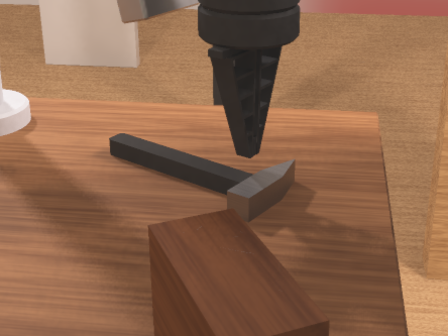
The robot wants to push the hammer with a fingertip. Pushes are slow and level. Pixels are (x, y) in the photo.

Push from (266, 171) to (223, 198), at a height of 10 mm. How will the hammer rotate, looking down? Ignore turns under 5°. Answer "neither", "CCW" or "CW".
CCW
